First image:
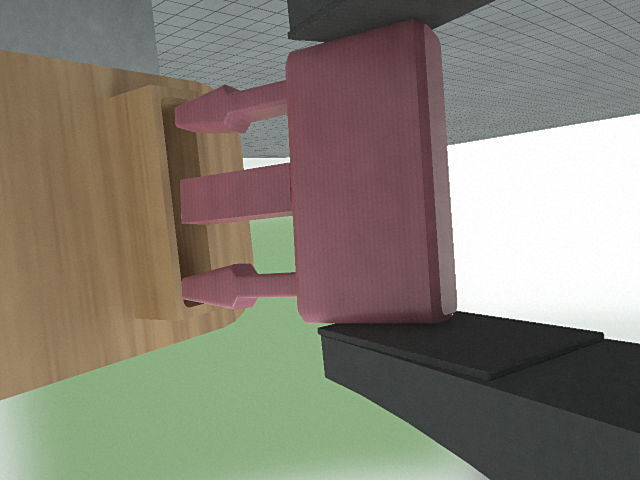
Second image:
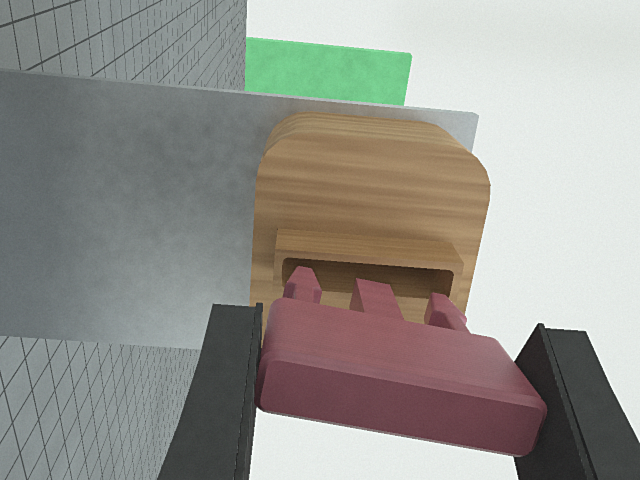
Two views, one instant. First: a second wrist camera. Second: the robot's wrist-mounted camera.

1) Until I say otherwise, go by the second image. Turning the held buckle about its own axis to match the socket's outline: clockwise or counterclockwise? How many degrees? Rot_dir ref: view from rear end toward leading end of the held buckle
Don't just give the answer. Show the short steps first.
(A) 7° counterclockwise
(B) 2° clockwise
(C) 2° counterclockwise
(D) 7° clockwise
Across its leading end, its midline runs from (293, 280) to (443, 309)
Matched to the socket, that would run from (292, 288) to (445, 301)
So it's rolled about 7° clockwise
Final answer: A
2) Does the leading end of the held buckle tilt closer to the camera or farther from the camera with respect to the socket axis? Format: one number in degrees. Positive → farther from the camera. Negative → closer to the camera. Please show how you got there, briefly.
If it were straight, the held buckle would be seen about 28° from end-on
It's seen about 21° from end-on
Its rear end leans 28 - 21 = 7° closer to the camera, so its leading end points farther from the camera
Final answer: 7
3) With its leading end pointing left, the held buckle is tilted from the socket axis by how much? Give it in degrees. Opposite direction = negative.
2
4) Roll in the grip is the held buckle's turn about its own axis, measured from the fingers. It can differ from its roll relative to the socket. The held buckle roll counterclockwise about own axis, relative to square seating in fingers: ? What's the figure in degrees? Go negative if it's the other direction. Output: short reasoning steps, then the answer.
Across its leading end, its midline runs from (293, 280) to (443, 309)
Square in the fingers, that would run from (292, 288) to (445, 300)
So it's rolled about 7° clockwise
Final answer: -7
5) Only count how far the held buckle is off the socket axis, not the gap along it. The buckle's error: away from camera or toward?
Away from the camera.
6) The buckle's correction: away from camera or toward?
Toward the camera.
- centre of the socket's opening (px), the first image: (188, 202)
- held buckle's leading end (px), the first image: (191, 203)
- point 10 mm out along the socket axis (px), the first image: (231, 197)
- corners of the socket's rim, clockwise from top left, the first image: (159, 95), (192, 100), (214, 300), (184, 308)
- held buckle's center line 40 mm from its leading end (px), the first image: (430, 171)
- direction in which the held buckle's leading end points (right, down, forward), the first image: [-0.88, 0.07, 0.48]
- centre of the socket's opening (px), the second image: (367, 279)
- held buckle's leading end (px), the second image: (369, 294)
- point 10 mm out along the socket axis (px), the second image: (372, 302)
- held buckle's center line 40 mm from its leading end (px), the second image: (400, 403)
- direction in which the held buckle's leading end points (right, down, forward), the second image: [-0.02, -0.26, 0.97]
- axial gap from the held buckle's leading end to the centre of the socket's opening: 3.0 mm
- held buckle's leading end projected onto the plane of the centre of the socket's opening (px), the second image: (367, 288)
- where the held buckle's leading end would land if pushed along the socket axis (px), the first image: (179, 204)
